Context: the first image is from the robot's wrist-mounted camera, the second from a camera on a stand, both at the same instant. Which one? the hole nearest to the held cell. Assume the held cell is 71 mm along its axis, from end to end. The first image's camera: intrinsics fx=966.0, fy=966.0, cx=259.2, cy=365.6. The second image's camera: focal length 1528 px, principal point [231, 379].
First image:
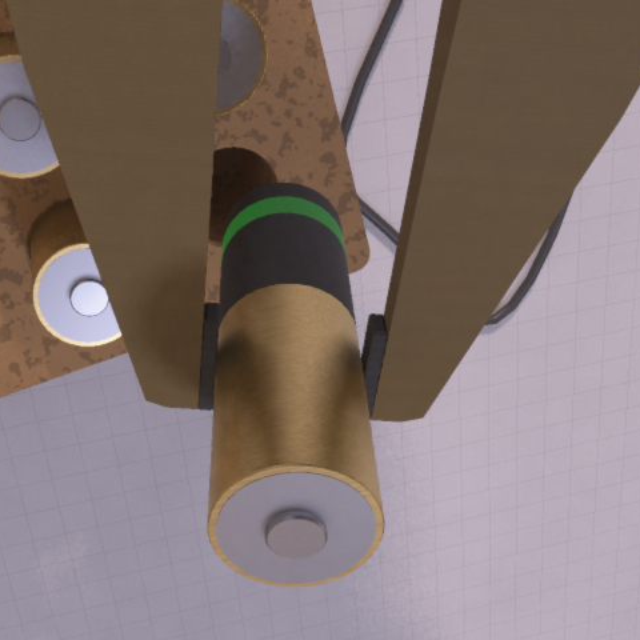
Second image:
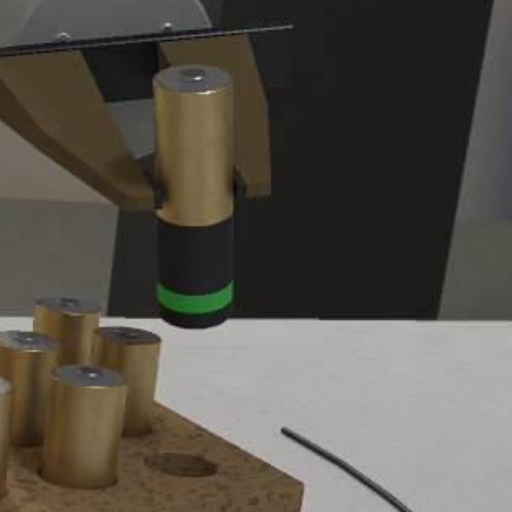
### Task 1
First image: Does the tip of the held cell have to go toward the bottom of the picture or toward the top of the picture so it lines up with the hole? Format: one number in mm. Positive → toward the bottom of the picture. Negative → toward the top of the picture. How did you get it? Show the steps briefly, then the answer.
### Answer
Tip at [282, 235], hole at [232, 197]
Gap along the axis ≈ 44.1 mm
Pushed straight in, it lands at [232, 175]
Its miss has a component of 21.6 px toward the top of the picture
Scale that way ≈ 4.54 px/mm
Offset = 21.6 / 4.54 = 4.8 mm
Final answer: 4.8
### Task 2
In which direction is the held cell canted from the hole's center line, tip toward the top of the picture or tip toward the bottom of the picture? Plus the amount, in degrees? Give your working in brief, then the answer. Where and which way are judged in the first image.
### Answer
Tip at [282, 235]
50 mm back along its center line: [290, 420]
If it were straight, that would be at [376, 348]
The difference has a component of 71.8 px toward the bottom of the picture
At about 6.8 px/mm, that's 71.8 / 6.8 = 10.6 mm
Its back end leans asin(10.6 / 50) = 12° that way, so its tip points toward the top of the picture
Final answer: up, 12°
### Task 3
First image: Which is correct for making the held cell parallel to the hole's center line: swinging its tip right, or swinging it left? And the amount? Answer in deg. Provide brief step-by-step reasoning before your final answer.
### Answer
Tip at [282, 235]
50 mm back along its center line: [290, 420]
If it were straight, that would be at [376, 348]
The difference has a component of 78.3 px left
At about 7.3 px/mm, that's 78.3 / 7.3 = 10.7 mm
Its back end leans asin(10.7 / 50) = 12° that way, so its tip points right
Final answer: left, 12°
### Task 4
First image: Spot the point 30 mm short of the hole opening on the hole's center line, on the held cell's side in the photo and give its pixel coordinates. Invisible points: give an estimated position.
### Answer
[263, 238]
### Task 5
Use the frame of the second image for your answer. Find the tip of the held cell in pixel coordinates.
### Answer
[195, 312]
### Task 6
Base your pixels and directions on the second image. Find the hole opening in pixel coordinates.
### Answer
[180, 463]
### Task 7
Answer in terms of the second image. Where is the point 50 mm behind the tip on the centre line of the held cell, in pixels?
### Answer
[193, 149]
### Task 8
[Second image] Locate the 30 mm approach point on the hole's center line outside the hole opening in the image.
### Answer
[193, 364]
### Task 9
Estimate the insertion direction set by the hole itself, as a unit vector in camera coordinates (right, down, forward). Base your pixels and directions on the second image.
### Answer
[-0.13, 0.95, 0.27]
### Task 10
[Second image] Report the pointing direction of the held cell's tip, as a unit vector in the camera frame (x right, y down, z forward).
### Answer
[0.00, 0.85, 0.53]
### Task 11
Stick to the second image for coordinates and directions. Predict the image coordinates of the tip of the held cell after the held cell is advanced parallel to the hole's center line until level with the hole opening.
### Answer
[176, 457]
